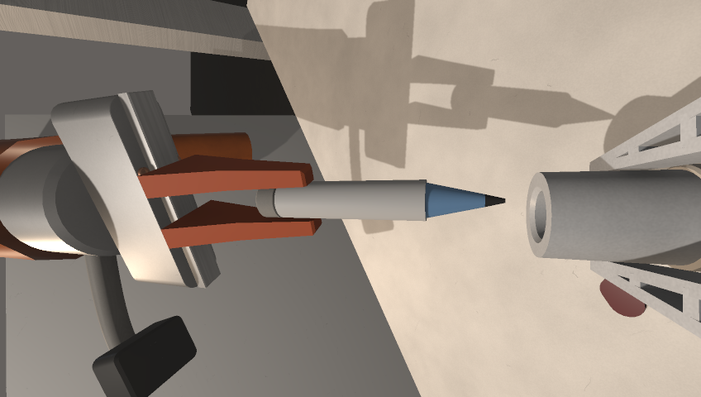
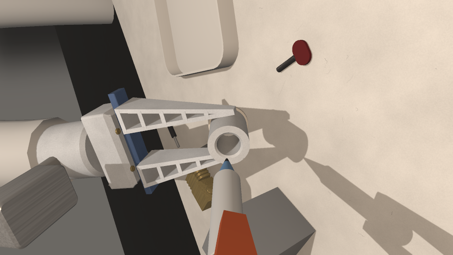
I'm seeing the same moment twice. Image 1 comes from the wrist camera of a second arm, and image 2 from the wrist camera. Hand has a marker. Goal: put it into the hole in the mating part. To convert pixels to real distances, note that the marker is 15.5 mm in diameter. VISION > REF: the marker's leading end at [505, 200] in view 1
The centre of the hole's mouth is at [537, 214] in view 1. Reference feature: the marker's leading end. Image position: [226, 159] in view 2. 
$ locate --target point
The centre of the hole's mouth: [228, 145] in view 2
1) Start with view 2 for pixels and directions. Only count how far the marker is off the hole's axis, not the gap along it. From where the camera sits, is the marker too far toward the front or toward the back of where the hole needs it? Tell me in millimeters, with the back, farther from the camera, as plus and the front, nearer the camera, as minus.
+5.1 mm
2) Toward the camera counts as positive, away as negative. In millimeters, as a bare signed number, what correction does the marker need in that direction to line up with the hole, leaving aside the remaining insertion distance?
5.1
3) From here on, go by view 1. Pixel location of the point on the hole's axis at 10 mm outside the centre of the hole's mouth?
[504, 214]
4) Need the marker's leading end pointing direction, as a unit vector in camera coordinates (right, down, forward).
[0.95, 0.01, -0.30]
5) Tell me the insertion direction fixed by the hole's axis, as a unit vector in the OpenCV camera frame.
[0.95, 0.01, -0.30]
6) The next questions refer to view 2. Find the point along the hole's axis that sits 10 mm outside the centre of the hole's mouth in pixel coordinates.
[228, 152]
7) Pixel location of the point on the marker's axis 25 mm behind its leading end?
[226, 179]
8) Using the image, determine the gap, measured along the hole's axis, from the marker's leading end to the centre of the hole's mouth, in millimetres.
10.3
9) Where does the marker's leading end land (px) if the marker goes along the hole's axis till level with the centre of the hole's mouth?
[226, 152]
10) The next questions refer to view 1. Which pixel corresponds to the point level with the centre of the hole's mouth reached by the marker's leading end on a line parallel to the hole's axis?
[539, 200]
